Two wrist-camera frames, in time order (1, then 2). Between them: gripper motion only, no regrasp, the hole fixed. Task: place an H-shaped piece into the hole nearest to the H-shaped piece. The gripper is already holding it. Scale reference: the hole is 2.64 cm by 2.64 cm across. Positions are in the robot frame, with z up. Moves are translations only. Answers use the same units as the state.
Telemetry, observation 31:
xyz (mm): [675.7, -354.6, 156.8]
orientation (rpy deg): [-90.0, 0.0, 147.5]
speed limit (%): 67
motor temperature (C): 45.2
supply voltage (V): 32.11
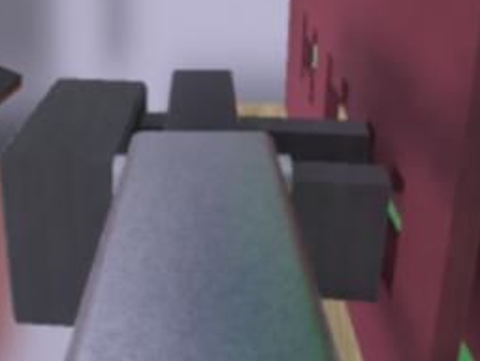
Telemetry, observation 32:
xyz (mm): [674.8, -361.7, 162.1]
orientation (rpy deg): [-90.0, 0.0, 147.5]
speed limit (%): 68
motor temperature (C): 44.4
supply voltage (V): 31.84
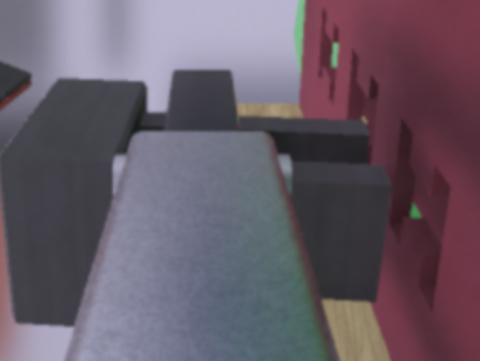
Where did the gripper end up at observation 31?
[675.7, -354.6, 156.8]
